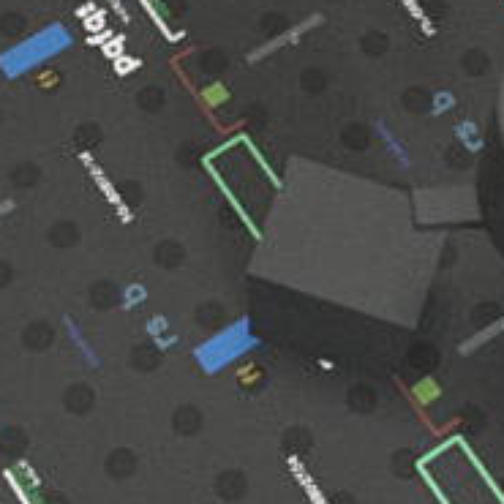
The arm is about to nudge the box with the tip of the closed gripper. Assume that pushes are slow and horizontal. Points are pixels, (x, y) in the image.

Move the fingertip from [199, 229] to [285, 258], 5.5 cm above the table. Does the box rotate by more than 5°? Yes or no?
No
